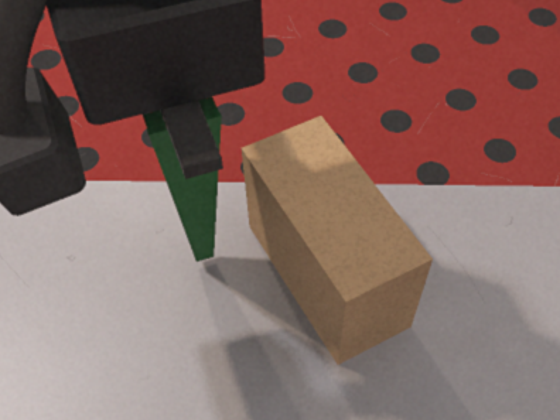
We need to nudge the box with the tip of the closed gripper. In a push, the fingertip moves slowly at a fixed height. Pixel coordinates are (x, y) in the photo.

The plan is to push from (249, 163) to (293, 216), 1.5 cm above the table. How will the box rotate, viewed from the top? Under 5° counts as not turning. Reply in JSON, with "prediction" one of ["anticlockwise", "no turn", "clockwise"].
{"prediction": "no turn"}
